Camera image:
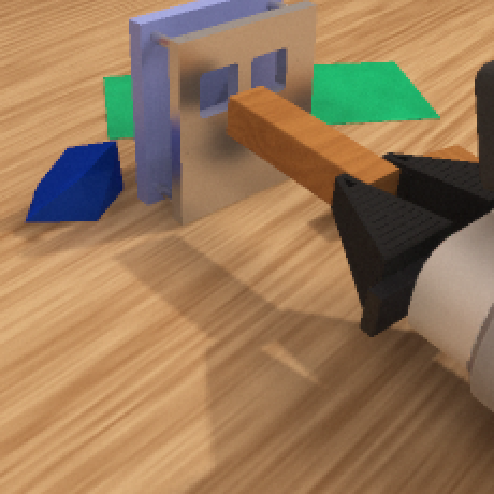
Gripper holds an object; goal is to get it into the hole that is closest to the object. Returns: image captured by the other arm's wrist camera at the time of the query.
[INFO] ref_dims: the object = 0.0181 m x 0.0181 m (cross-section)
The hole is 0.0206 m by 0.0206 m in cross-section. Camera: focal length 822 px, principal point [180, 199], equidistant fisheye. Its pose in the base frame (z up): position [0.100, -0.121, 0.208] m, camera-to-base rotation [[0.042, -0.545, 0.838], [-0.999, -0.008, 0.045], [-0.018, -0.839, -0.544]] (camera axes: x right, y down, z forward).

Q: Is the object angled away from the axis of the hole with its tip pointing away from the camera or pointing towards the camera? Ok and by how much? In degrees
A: towards, 1°
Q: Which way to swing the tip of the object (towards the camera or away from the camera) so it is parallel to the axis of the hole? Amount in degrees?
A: away, 1°
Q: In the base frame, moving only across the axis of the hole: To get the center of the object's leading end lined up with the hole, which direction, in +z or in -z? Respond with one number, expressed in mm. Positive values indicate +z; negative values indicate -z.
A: 3.6
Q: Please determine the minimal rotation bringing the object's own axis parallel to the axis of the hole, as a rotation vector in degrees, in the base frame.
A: [-2, 2, 1]
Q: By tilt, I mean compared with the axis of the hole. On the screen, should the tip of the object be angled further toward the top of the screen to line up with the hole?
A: No
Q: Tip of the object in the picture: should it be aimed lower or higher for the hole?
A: lower
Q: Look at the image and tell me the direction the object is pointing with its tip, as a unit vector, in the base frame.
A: [0.78, 0.62, 0.05]
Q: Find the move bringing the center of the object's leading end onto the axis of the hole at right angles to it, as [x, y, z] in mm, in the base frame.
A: [-0.9, 1.1, 3.6]
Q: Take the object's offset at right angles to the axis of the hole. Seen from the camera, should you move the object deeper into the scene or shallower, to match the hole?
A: Shallower
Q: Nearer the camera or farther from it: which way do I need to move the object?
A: Nearer the camera.
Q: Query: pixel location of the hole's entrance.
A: [219, 90]
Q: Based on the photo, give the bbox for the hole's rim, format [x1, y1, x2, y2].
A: [199, 62, 238, 120]
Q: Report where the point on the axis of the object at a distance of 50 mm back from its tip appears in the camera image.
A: [331, 165]
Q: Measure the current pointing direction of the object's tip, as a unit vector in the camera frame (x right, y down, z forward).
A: [-0.59, -0.48, 0.66]
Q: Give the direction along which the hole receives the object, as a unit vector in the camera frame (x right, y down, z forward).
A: [-0.60, -0.43, 0.68]
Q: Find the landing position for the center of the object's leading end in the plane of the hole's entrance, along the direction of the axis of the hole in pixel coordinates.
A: [222, 97]
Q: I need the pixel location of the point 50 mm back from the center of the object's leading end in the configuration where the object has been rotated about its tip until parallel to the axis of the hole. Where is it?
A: [333, 158]
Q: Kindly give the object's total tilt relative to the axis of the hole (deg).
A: 3°
